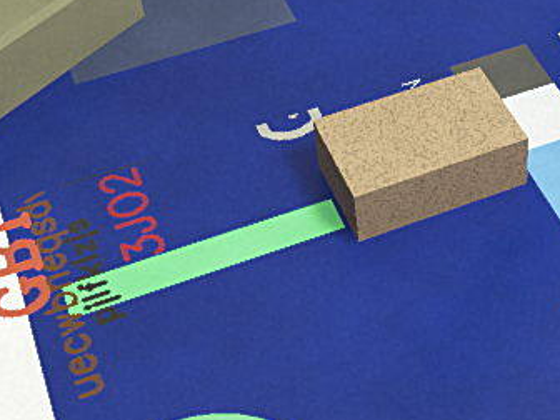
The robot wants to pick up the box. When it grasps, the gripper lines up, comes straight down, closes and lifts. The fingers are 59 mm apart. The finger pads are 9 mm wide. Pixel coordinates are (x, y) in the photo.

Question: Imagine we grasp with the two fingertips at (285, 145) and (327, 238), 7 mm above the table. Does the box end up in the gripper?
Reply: No.
